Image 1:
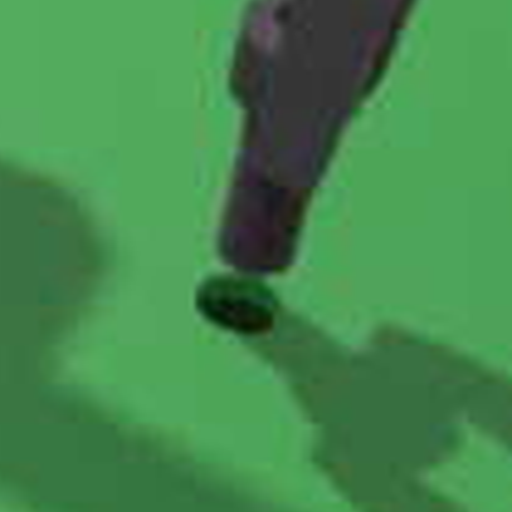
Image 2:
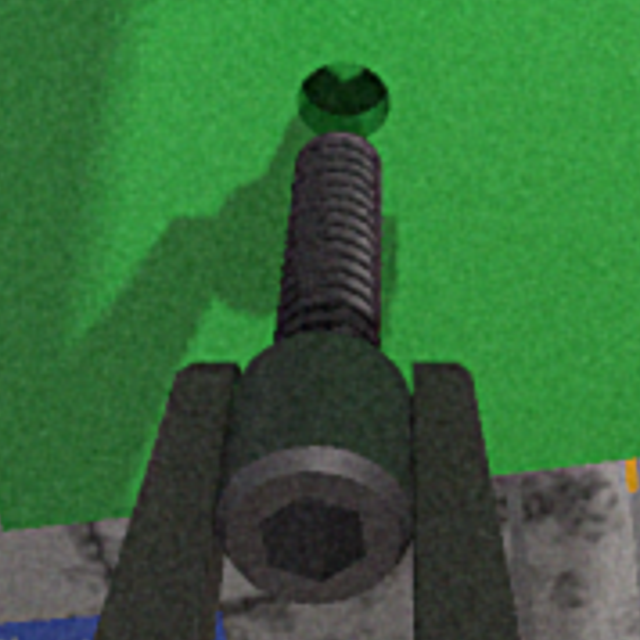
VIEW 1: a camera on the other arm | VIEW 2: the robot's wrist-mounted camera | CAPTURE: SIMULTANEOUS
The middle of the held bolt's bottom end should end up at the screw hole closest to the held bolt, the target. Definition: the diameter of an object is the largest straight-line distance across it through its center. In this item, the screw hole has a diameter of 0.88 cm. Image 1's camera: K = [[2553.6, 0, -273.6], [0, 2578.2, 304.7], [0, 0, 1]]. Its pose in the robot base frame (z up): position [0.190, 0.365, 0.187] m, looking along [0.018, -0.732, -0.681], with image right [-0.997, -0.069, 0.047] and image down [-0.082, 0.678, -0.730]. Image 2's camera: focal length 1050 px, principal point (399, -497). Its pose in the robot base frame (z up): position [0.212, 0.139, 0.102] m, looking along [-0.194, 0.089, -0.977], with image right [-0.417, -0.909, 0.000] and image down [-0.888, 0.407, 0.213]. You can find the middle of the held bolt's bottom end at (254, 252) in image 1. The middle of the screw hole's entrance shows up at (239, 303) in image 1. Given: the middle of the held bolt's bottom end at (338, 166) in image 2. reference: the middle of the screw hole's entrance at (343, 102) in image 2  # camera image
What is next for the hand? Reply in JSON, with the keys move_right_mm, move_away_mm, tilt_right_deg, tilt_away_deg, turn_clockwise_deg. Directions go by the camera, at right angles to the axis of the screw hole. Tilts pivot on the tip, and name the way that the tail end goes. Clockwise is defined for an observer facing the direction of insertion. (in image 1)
{"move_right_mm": -0.2, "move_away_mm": 0.1, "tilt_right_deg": 0, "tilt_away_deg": 0, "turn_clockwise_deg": 0}
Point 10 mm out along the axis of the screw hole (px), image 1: (258, 227)
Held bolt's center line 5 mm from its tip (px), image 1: (264, 212)
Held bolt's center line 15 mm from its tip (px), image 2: (327, 334)
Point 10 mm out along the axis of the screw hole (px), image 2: (337, 193)
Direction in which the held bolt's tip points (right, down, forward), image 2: [0.00, -0.21, 0.98]
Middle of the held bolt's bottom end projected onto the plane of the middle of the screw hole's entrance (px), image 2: (343, 104)
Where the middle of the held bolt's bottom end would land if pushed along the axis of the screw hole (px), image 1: (241, 304)
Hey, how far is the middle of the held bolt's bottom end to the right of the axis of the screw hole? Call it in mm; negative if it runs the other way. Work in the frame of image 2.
0.0
